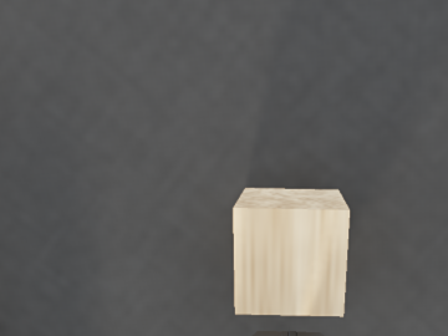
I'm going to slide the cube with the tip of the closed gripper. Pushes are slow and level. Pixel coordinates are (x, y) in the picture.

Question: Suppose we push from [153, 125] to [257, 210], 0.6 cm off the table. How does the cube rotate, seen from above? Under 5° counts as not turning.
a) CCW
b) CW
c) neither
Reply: c
